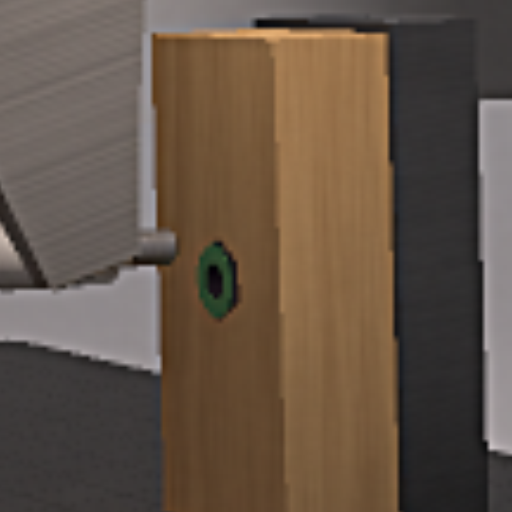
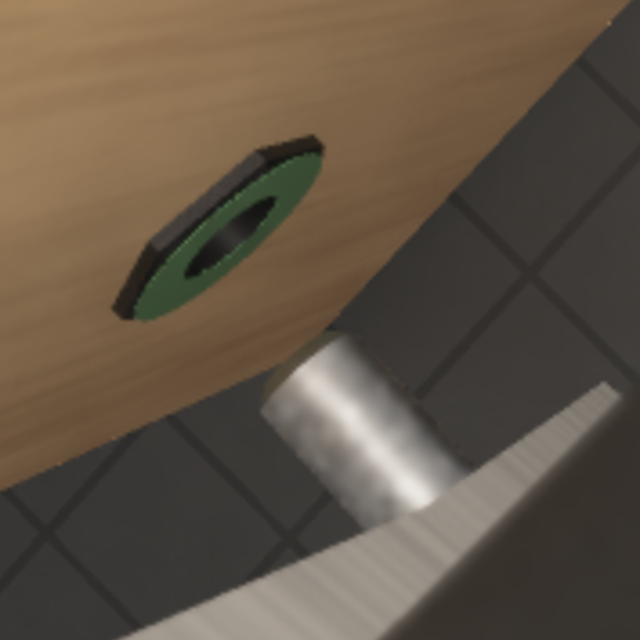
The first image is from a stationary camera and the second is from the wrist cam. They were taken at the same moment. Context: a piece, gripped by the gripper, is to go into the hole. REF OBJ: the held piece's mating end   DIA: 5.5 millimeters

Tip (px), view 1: (173, 246)
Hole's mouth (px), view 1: (214, 280)
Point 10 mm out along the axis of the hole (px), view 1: (157, 287)
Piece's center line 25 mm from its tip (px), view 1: (22, 255)
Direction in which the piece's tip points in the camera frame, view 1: [0.81, 0.00, 0.58]
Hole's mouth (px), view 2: (230, 236)
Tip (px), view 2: (297, 360)
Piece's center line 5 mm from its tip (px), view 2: (369, 441)
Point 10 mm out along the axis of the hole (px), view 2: (371, 385)
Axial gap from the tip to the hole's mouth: 8 mm
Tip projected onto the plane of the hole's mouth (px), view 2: (182, 239)
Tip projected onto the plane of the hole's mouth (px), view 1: (217, 241)
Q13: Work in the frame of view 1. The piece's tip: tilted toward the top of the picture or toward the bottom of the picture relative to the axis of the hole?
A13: Down
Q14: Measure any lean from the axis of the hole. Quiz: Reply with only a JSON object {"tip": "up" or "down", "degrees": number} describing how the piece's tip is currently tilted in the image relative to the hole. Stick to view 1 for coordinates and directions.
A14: {"tip": "down", "degrees": 2}
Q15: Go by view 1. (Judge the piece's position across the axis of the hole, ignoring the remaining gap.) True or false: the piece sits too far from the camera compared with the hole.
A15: False
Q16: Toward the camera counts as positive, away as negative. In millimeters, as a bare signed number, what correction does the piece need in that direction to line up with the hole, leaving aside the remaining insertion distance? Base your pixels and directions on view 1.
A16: -2
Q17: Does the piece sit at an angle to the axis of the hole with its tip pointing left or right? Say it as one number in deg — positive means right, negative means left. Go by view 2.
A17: 2
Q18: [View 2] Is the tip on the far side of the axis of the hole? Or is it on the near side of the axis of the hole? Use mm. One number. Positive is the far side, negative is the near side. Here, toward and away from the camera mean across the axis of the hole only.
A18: -6
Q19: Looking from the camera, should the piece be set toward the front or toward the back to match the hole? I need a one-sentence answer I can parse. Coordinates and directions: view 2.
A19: It should be set toward the back.
